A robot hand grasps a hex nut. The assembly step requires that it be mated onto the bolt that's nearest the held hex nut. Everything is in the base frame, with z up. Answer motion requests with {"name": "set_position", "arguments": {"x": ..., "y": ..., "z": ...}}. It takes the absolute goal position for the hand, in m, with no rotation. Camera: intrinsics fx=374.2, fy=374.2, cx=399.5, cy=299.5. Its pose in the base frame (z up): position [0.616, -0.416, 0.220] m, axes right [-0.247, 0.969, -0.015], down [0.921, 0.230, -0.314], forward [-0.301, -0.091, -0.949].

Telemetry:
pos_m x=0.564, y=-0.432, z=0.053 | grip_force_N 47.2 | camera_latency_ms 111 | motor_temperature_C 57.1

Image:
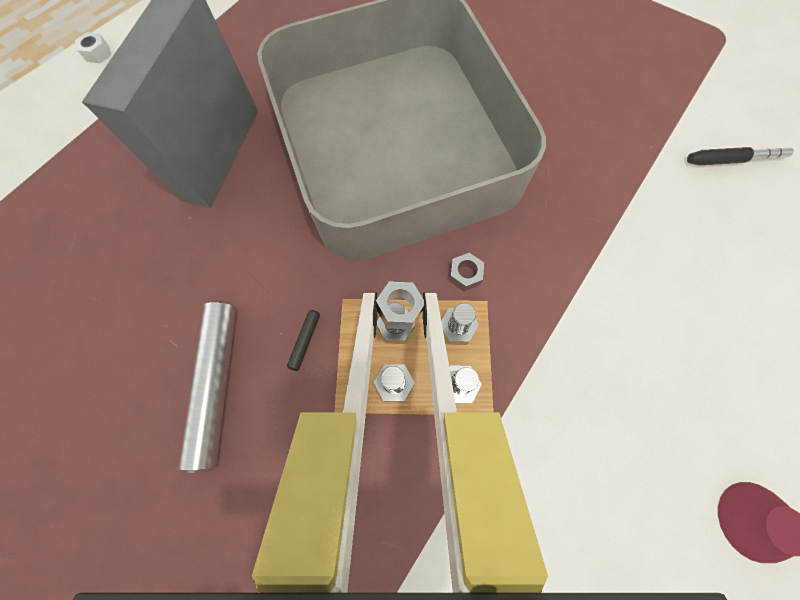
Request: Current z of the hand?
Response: 0.053

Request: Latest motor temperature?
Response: 57.1 C

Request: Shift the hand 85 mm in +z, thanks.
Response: {"name": "set_position", "arguments": {"x": 0.564, "y": -0.432, "z": 0.138}}
